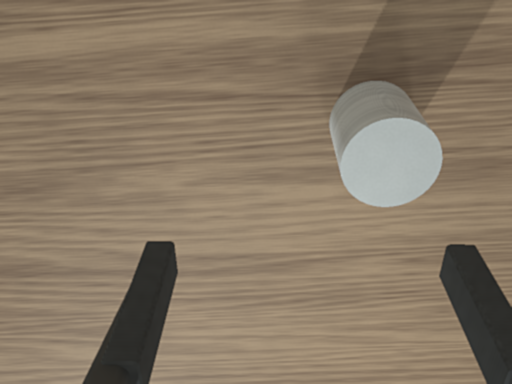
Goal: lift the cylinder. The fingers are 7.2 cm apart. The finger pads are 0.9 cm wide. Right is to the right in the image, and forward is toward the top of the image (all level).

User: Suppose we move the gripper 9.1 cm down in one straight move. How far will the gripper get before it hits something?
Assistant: About 5.1 cm
